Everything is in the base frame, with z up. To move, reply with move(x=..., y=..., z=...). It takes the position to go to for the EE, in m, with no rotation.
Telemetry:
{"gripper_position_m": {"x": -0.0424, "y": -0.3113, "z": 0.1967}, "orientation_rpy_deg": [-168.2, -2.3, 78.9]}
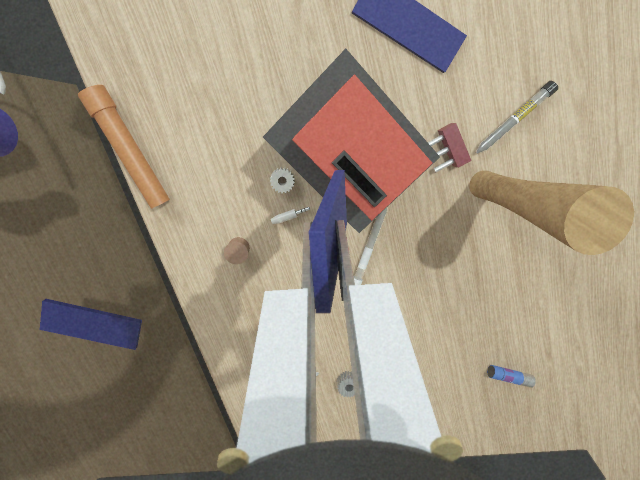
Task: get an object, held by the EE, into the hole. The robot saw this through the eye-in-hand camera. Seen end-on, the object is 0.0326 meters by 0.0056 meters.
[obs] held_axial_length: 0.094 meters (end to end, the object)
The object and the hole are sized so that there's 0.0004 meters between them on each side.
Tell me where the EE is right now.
{"x": -0.0424, "y": -0.3113, "z": 0.1967}
